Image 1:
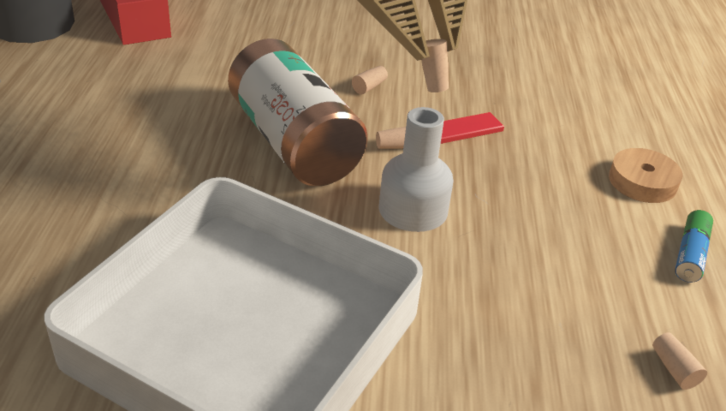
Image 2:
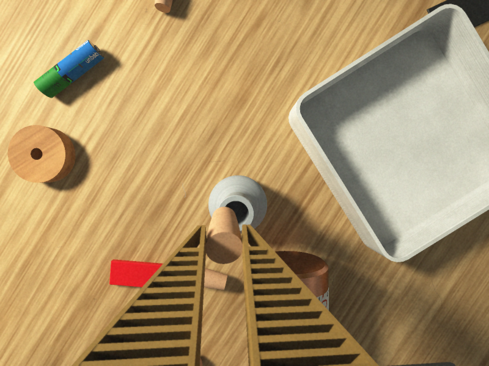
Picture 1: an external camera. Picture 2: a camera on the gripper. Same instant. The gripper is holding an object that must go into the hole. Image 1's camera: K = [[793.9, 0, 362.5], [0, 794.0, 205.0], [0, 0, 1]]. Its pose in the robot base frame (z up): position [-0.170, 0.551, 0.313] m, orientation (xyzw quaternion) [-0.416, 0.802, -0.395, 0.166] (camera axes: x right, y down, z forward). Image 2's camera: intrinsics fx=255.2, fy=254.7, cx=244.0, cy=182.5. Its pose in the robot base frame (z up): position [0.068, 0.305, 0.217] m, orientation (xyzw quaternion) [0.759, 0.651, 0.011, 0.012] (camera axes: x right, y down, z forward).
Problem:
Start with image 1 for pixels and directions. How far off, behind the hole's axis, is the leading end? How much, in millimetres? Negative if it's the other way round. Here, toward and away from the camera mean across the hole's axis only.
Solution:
2.2

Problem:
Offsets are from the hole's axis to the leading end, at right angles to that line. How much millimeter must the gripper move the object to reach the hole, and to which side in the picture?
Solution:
4.5 mm to the left

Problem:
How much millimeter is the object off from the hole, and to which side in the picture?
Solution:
4.5 mm to the right

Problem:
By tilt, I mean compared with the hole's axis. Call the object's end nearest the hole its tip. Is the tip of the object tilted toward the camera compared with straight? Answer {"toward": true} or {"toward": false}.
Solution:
{"toward": true}

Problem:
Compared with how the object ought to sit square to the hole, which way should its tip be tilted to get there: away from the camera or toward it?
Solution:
Away from the camera

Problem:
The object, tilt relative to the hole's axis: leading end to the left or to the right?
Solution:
Right

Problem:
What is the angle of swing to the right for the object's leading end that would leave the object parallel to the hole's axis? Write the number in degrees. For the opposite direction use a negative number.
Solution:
-14

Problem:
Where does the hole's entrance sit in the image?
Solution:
(425, 116)

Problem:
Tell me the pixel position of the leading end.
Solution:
(438, 89)

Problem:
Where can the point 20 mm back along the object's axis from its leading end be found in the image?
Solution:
(433, 51)

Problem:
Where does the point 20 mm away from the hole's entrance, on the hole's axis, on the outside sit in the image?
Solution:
(430, 84)

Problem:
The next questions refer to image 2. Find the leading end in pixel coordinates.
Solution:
(224, 217)

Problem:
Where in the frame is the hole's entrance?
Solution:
(235, 213)

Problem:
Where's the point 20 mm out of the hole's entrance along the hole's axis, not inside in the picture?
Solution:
(234, 220)

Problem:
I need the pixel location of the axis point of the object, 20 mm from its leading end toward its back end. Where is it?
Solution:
(224, 241)

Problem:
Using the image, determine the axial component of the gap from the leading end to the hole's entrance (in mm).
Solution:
16.4 mm

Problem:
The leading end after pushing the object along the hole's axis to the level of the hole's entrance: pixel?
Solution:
(226, 212)

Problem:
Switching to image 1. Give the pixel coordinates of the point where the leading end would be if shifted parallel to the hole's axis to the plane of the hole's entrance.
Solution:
(434, 115)

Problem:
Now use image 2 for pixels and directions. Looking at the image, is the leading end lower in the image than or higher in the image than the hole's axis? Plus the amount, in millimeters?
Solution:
Higher, 0.8 mm
